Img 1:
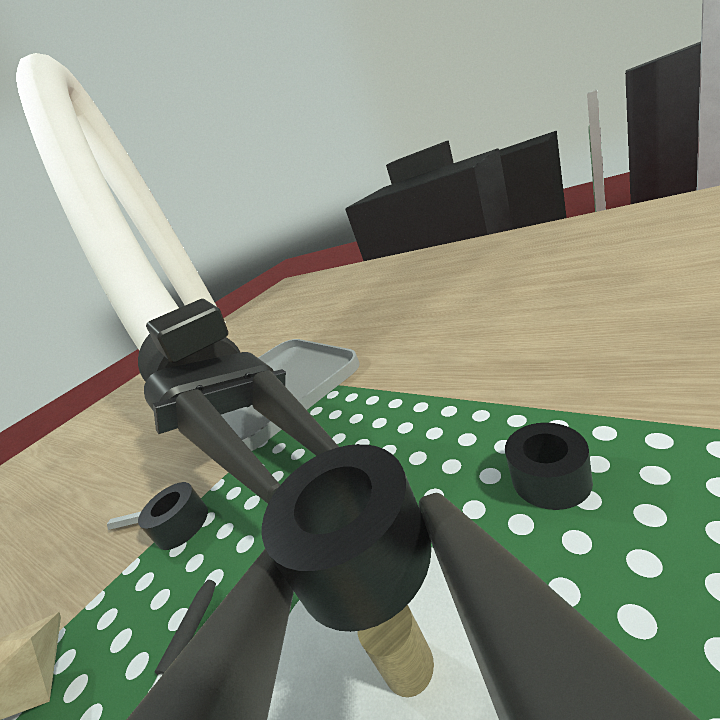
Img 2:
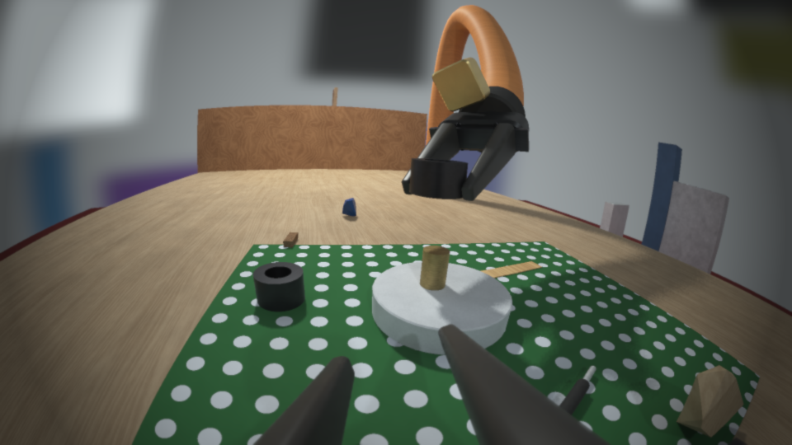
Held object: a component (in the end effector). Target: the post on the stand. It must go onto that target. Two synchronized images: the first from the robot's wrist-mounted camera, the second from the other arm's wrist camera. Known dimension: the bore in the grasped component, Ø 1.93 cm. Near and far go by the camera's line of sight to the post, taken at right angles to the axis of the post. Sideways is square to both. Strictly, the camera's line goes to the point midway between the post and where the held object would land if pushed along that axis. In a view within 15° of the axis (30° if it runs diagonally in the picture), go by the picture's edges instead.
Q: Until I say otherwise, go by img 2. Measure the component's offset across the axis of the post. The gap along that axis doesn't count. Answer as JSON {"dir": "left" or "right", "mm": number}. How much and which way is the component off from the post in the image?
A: {"dir": "left", "mm": 3}

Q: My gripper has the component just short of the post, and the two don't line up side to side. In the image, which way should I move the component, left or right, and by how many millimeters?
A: Right, 3 mm

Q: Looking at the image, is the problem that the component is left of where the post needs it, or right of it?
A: It's left of it.

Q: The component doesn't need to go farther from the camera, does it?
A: No, it doesn't.

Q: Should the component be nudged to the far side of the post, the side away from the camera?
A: No

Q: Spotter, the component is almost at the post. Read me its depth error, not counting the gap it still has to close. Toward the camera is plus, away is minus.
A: -6 mm
